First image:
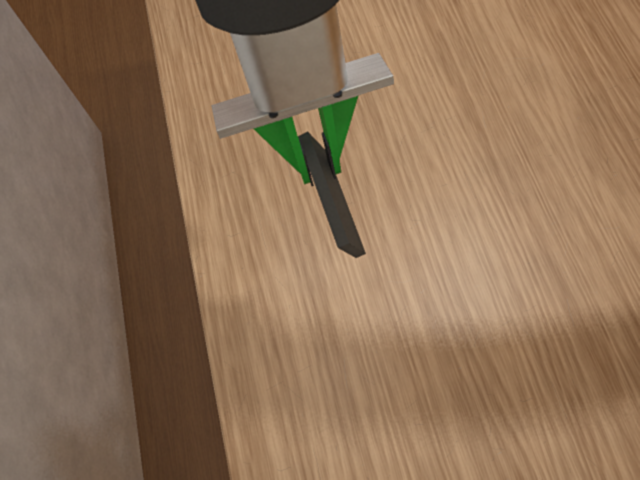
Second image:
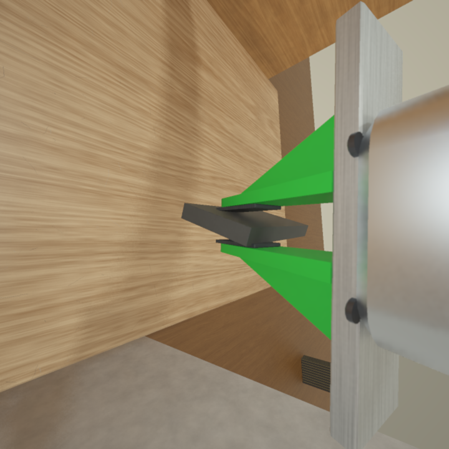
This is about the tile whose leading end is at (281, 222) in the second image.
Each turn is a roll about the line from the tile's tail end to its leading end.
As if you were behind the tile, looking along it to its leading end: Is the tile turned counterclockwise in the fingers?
No
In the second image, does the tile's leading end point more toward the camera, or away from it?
Away
